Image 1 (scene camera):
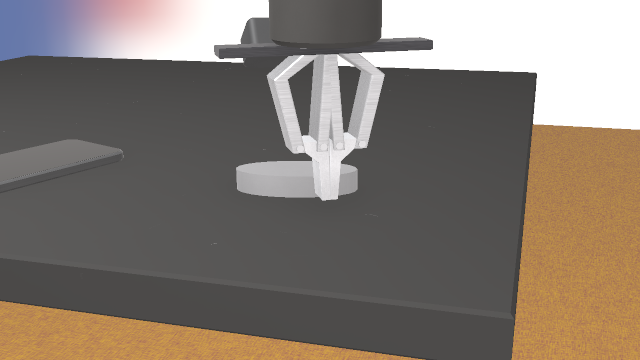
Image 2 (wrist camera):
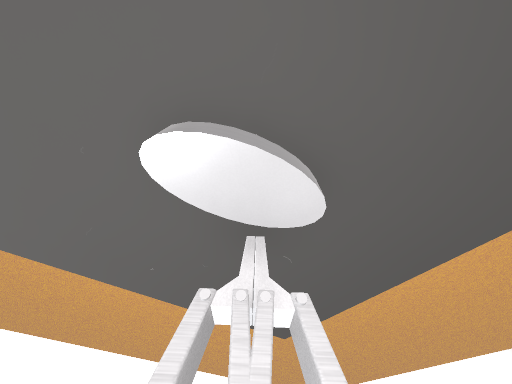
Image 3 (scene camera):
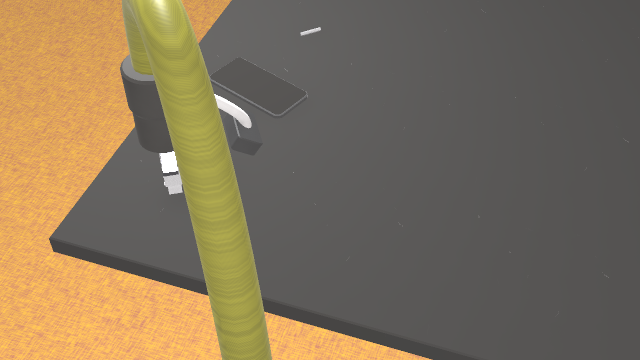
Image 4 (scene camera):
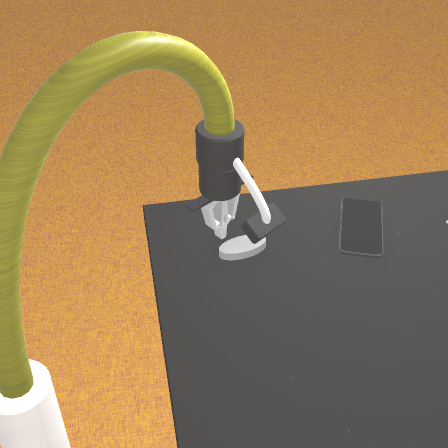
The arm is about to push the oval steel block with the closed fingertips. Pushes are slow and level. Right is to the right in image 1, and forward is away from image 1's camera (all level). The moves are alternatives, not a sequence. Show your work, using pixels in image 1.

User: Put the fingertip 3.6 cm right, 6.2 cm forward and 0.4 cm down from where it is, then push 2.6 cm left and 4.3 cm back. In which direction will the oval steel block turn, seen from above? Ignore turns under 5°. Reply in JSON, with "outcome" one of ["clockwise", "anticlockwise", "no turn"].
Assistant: Center of mass: (296, 178)
Path: (375, 175) to (340, 193)
Looking along the push, its line passes 3.8 cm left of the center of mass.
Pushing on the left turns it clockwise.
Answer: {"outcome": "clockwise"}

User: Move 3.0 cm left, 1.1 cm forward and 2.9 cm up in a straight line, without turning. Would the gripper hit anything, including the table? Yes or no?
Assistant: Path of the gripper's tip: (326, 195) to (279, 148)
Height above the table: 0.8 cm to 3.7 cm
Nothing is in the way.
Answer: No

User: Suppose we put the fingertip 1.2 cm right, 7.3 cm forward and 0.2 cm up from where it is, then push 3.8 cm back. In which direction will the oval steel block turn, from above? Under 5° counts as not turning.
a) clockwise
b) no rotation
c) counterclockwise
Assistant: Center of mass: (296, 178)
Path: (341, 162) to (343, 177)
Looking along the push, its line passes 3.3 cm left of the center of mass.
Pushing on the left turns it clockwise.
Answer: a
